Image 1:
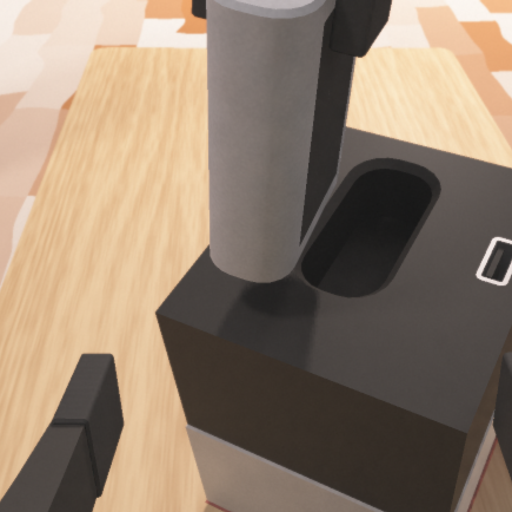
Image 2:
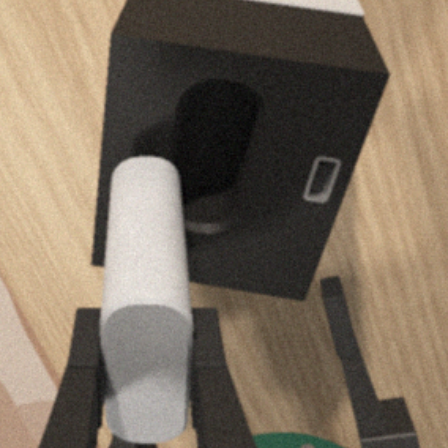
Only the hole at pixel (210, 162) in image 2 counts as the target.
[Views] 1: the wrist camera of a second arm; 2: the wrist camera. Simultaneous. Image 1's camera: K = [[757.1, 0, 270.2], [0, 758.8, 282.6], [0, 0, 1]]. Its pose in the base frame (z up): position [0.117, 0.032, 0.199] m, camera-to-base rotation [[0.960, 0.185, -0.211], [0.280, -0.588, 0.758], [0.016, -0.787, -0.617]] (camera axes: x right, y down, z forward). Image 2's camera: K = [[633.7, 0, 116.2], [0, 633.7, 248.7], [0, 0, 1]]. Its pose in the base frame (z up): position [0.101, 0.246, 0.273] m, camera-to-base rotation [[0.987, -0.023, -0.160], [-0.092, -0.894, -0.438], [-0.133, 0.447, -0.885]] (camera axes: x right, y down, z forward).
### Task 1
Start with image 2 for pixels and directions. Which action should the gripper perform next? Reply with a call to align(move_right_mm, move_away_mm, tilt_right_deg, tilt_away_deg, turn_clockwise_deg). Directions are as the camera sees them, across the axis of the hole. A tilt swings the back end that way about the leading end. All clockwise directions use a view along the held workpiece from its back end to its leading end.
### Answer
align(15.8, -16.4, -7, 3, 7)
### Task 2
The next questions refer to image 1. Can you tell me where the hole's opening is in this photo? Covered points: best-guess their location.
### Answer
(369, 222)
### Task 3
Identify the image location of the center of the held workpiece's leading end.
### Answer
(277, 213)
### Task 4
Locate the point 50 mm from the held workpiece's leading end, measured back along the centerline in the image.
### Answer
(293, 4)
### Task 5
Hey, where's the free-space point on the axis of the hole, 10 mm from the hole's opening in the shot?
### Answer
(370, 190)
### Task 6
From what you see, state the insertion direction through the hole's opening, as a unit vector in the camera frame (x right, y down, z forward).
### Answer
[0.07, 0.67, 0.74]
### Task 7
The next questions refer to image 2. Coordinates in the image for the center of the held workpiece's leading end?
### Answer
(145, 224)
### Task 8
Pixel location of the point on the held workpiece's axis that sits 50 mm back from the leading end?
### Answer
(146, 346)
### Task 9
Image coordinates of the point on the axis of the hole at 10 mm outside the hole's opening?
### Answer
(209, 180)
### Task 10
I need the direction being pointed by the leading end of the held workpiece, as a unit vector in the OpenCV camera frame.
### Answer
[0.03, -0.58, 0.81]
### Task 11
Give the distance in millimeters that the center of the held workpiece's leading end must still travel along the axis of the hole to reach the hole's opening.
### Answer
11.4 mm
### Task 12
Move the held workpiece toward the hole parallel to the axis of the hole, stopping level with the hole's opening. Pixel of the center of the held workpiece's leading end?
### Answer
(150, 202)
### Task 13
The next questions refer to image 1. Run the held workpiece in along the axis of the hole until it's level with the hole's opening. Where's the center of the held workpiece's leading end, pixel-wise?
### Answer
(280, 249)
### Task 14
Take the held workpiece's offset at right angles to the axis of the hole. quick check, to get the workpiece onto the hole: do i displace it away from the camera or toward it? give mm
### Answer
away from the camera, 8.2 mm
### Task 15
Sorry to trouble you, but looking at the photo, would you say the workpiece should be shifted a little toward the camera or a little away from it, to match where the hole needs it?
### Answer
away
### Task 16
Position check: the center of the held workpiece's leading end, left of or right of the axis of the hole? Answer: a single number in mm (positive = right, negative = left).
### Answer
-21.3
